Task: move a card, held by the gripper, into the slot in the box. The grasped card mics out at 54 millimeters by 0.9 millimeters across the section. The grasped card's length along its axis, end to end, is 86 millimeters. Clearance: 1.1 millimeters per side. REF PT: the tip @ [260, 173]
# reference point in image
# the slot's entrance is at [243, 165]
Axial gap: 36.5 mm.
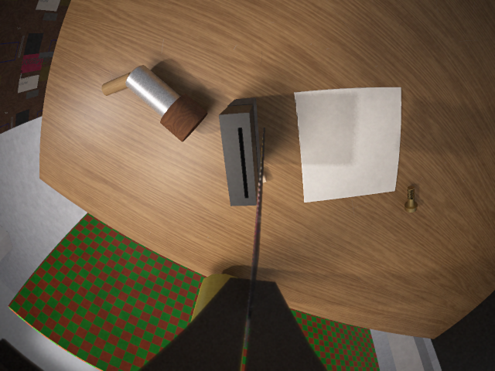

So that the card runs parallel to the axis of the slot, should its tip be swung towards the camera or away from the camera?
Away
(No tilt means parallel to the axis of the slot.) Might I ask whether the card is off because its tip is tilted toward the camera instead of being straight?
Yes
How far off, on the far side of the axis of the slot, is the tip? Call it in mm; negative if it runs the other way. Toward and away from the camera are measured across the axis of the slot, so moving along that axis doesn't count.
-13
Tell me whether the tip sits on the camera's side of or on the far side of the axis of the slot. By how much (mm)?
Camera's side, 13 mm
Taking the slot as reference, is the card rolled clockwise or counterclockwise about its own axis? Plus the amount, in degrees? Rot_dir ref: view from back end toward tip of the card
Clockwise, 8°
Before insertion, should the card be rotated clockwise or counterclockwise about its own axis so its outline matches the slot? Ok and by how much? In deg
Counterclockwise, 8°
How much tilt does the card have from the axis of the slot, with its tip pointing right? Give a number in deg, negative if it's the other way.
0
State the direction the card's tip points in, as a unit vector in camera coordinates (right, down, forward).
[0.07, -0.51, 0.86]
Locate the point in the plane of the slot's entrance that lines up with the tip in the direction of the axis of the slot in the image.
[262, 151]
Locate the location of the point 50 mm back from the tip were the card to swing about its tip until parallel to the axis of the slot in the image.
[256, 228]
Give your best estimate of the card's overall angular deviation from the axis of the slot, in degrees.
3°
